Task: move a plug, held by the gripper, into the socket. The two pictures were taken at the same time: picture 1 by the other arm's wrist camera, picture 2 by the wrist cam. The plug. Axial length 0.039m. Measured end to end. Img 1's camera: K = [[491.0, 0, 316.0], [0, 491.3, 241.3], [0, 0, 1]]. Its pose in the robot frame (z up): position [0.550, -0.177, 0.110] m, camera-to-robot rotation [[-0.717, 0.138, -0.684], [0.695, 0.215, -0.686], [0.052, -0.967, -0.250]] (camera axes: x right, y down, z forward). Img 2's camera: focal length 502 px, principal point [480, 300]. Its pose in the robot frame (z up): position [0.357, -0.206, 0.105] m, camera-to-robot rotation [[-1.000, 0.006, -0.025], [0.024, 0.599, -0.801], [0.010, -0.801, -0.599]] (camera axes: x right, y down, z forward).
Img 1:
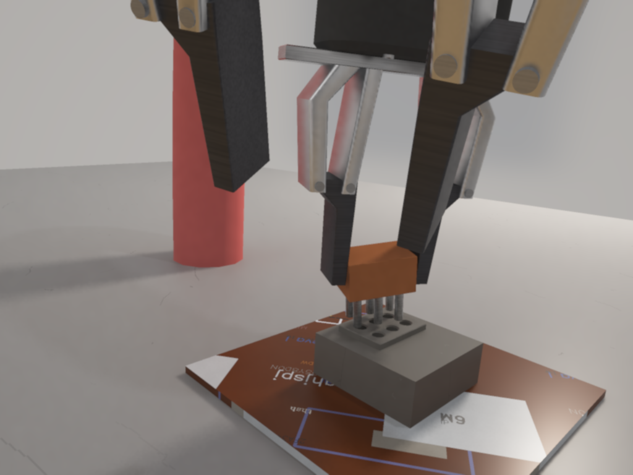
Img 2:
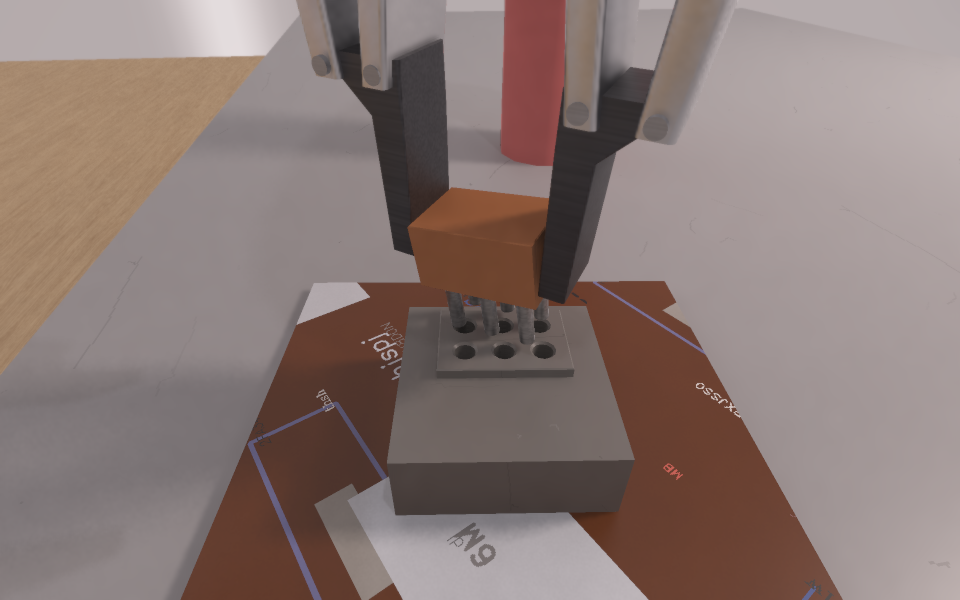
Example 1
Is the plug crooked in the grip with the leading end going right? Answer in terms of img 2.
Yes
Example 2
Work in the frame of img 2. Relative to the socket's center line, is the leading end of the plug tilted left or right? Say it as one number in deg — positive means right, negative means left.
7
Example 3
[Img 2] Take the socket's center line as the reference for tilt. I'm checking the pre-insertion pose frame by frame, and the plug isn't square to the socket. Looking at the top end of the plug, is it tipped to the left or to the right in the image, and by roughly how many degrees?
To the left, about 7°
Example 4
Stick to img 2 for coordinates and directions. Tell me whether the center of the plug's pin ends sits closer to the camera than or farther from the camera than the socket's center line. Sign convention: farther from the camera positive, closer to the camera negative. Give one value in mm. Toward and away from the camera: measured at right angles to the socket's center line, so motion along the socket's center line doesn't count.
6.3
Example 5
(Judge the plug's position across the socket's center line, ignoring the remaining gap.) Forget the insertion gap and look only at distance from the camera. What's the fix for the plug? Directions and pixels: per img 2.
Move it toward the camera.
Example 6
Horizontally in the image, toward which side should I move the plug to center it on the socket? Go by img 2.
The right.
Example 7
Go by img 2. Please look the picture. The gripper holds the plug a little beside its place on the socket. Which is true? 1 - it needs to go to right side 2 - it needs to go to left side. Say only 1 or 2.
1
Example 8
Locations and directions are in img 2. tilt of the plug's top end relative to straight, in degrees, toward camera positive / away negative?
+2°
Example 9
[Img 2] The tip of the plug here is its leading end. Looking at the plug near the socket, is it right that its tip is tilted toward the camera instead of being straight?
No
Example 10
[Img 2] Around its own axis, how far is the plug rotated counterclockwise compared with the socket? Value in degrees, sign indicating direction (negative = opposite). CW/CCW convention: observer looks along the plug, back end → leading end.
-28
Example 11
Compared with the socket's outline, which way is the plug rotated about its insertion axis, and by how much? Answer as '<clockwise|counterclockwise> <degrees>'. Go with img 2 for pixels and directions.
clockwise 28
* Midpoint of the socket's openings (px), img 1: [383, 324]
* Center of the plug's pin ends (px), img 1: [373, 317]
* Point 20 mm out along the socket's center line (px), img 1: [386, 290]
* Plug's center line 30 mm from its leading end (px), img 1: [374, 267]
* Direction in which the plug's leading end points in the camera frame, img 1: [0.03, 0.94, 0.35]
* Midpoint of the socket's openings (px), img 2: [502, 337]
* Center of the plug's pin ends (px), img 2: [500, 319]
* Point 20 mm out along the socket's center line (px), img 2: [505, 285]
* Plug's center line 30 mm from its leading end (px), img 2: [490, 239]
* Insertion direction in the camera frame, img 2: [-0.01, 0.80, 0.60]
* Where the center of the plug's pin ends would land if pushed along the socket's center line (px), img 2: [499, 324]
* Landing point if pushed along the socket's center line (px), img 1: [373, 320]
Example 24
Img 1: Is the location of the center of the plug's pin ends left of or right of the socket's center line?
Left
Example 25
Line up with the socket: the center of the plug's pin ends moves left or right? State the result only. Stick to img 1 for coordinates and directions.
Right
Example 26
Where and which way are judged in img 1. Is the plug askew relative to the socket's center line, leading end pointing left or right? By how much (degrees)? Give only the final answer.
Right, 4 deg
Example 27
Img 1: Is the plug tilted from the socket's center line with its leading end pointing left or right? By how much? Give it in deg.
Right, 4 deg
